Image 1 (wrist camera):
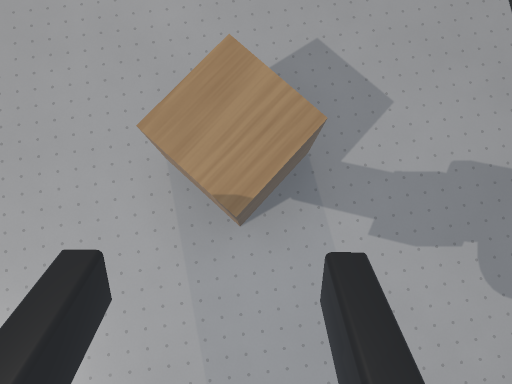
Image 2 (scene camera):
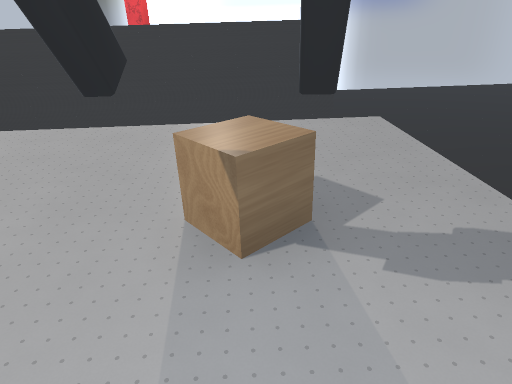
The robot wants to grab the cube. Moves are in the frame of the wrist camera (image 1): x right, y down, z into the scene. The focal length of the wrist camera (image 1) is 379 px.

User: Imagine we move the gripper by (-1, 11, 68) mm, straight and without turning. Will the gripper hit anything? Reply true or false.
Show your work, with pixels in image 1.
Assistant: Path of the gripper's tip: (215, 275) to (229, 266)
Height above the table: 89 mm to 20 mm
Nothing is in the way.
Answer: false

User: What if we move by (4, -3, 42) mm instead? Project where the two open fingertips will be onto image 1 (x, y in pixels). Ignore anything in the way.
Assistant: (161, 244) and (313, 245)

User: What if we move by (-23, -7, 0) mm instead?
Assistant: (27, 248) and (239, 251)

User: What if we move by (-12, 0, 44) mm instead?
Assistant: (122, 250) and (273, 252)

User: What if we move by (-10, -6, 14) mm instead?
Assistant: (96, 244) and (283, 246)

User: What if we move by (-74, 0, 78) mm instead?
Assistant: (19, 239) and (142, 240)

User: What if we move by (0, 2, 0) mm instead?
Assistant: (109, 280) and (321, 282)

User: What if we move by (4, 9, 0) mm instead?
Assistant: (124, 306) and (336, 308)
